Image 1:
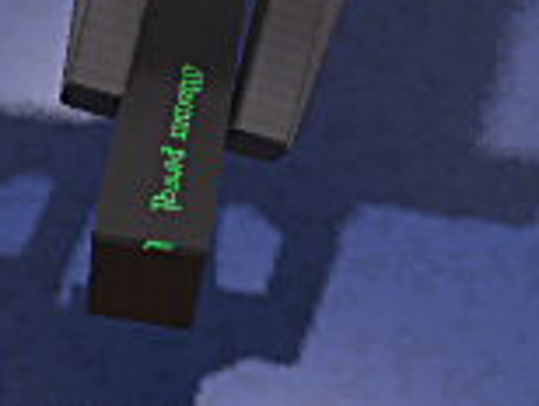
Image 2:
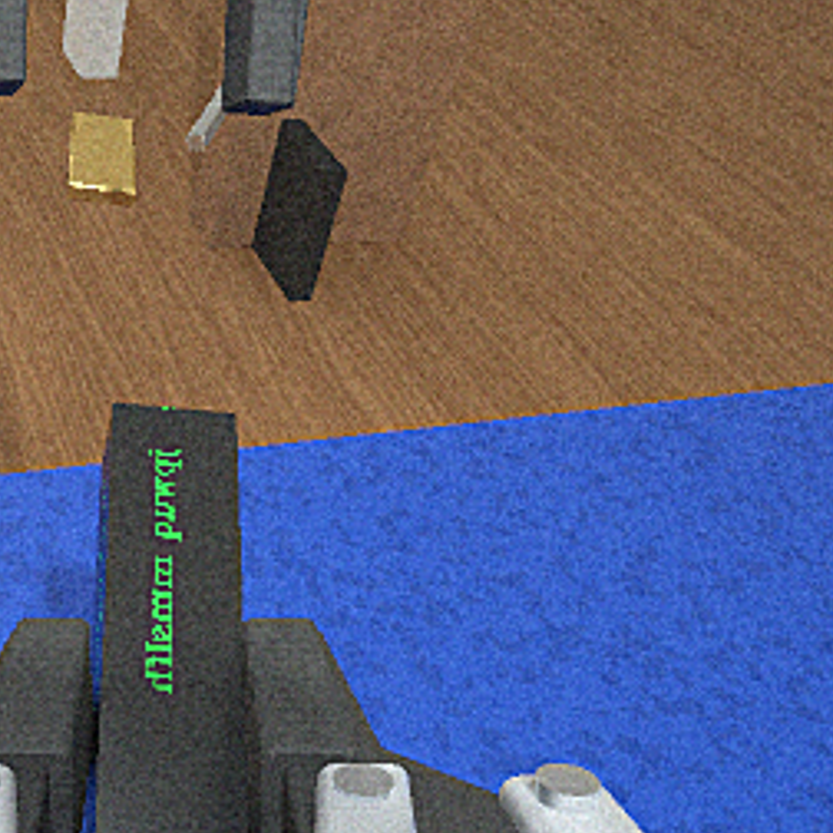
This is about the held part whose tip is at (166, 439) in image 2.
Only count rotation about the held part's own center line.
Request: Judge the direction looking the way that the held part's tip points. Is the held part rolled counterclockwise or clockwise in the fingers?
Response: Clockwise
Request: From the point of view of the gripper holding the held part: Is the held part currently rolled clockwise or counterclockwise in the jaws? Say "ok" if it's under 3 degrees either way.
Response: Clockwise
